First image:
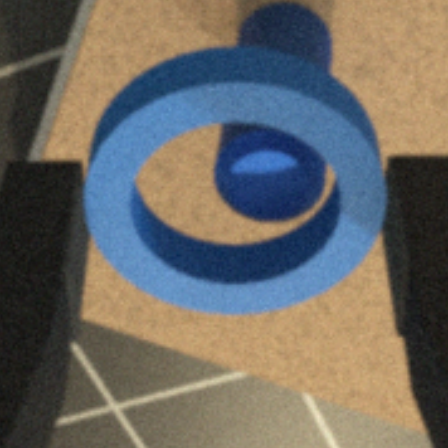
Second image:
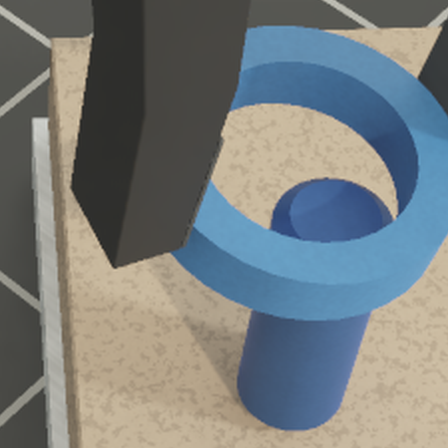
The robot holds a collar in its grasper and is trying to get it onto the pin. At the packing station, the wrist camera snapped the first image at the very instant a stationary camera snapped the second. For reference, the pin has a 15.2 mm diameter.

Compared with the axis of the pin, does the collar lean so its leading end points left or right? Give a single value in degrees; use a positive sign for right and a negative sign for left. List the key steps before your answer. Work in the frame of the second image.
Leading end at (291, 189)
10 mm back along its center line: (313, 138)
If it were straight, that would be at (303, 136)
The difference has a component of 10.5 px right
At about 8.69 px/mm, that's 10.5 / 8.69 = 1.2 mm
Its tail end leans asin(1.2 / 10) = 7° that way, so its leading end points left
Answer: -7
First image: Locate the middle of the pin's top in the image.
(268, 186)
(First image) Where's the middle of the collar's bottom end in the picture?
(235, 168)
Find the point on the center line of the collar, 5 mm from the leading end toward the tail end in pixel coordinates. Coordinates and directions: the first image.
(235, 192)
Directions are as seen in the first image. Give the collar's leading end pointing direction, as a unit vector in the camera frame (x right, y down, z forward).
[-0.03, -0.66, 0.75]
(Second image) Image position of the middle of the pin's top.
(336, 216)
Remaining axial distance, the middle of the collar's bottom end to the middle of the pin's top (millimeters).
2.4 mm
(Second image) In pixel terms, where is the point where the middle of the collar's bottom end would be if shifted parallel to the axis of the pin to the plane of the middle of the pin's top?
(288, 201)
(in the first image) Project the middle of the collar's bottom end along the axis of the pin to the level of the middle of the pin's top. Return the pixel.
(236, 157)
